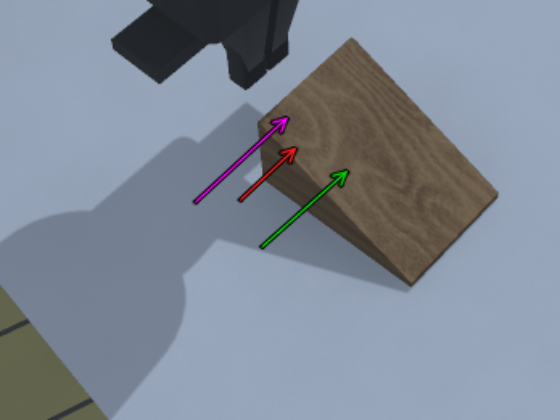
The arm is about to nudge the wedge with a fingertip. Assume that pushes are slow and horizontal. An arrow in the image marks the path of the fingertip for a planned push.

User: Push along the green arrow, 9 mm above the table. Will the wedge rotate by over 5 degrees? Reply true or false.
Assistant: false
